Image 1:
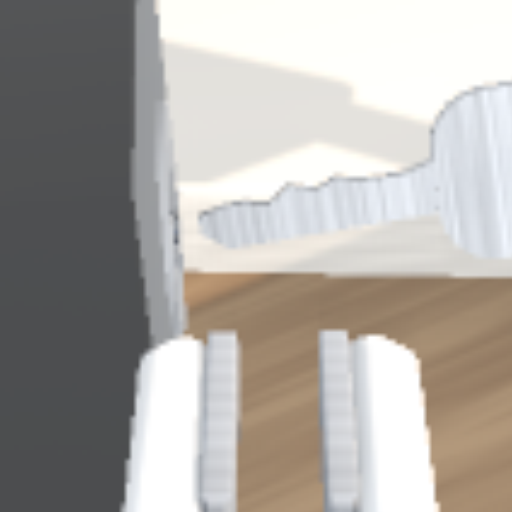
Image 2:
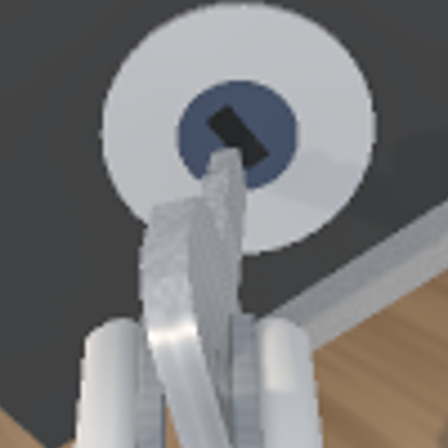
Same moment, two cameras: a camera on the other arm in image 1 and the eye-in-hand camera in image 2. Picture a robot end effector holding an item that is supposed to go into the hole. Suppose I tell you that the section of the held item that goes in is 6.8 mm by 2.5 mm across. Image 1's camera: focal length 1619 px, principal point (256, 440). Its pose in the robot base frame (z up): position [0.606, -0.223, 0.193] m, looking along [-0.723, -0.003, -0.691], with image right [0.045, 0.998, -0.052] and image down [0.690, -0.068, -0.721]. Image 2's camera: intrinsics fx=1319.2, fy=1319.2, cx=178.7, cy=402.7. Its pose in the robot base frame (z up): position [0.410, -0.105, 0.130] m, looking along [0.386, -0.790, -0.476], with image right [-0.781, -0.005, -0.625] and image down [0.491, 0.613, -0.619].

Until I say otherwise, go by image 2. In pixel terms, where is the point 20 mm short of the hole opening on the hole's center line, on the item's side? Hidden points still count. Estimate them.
(244, 235)
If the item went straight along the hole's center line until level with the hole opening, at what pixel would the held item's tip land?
(227, 145)
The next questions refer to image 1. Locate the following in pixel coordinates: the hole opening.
(175, 219)
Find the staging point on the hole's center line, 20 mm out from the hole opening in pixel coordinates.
(339, 207)
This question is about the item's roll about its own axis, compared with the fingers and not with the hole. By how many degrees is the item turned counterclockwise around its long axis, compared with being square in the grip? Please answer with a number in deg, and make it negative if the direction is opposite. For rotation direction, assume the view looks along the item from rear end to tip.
+15
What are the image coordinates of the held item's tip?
(199, 223)
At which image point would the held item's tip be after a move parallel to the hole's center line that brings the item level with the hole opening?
(175, 225)
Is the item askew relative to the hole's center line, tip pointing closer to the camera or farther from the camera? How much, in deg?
farther, 4 degrees
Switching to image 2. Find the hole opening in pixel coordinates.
(237, 137)
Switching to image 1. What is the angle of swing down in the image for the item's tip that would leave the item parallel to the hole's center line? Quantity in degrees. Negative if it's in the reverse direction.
-6
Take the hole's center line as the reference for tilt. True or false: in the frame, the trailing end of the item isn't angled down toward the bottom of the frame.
True
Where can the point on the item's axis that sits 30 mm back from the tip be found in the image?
(447, 180)
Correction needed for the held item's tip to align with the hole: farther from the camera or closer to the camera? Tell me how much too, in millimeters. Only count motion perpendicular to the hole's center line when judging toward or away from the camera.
farther, 1.1 mm
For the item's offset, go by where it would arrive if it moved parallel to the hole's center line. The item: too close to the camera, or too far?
Too close
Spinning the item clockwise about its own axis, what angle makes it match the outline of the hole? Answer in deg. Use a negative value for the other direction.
-23
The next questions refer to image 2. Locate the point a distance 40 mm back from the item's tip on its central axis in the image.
(202, 349)
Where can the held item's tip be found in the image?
(228, 158)
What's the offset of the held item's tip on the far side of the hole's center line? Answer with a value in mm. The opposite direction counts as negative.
+0.8
